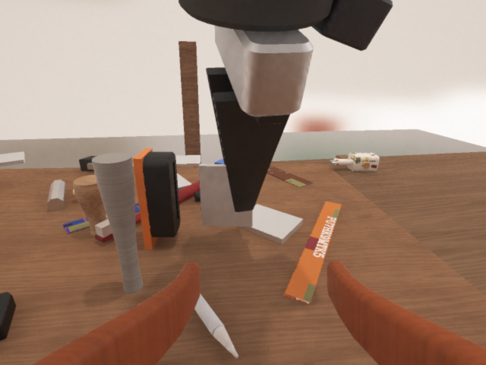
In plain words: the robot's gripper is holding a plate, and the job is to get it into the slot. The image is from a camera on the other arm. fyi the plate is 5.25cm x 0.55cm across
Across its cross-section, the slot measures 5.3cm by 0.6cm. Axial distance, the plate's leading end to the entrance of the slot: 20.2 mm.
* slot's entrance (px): [175, 192]
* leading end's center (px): [200, 195]
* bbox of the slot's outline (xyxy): [172, 160, 178, 222]
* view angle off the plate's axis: 78 degrees
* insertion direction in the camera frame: [-1.00, -0.01, -0.01]
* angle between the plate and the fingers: 85 degrees
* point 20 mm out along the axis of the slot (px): [200, 192]
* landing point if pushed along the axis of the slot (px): [176, 195]
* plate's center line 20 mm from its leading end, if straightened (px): [225, 195]
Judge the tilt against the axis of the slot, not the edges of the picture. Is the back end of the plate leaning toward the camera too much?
Yes
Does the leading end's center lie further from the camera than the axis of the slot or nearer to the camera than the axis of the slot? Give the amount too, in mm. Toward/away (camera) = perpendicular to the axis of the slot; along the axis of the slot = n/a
Can't tell exactly from this view: somewhere between 4.0 mm nearer and 12.0 mm further. I'd look again from closer, or from another side.
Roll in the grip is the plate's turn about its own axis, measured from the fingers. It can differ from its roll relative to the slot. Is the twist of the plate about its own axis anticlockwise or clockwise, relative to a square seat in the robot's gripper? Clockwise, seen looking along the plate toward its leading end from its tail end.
clockwise
